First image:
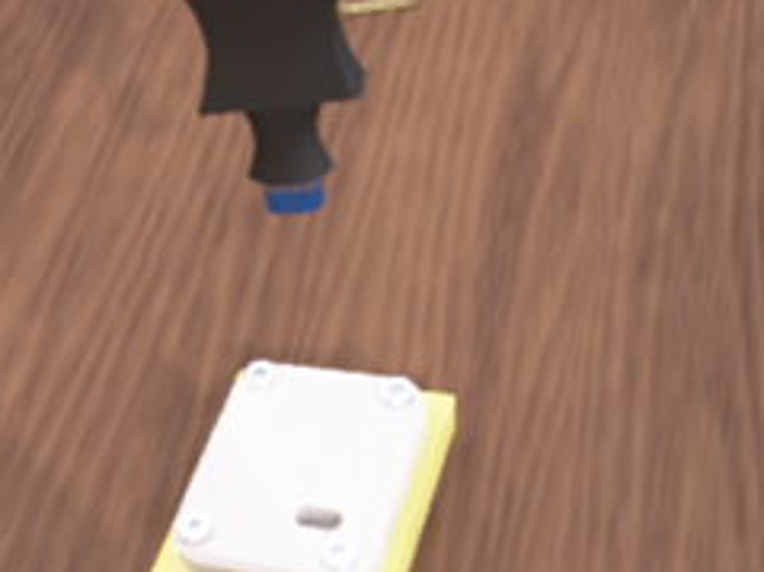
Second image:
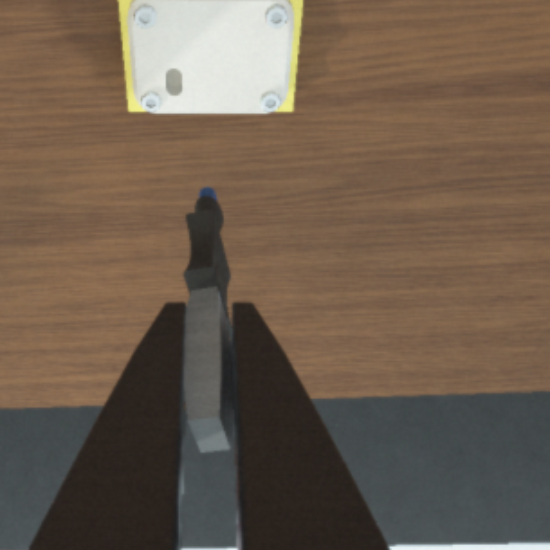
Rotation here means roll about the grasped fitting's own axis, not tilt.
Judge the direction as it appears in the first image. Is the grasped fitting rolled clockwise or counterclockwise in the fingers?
Counterclockwise
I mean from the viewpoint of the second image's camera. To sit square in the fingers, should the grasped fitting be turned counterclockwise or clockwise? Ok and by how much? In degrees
Clockwise, 12°
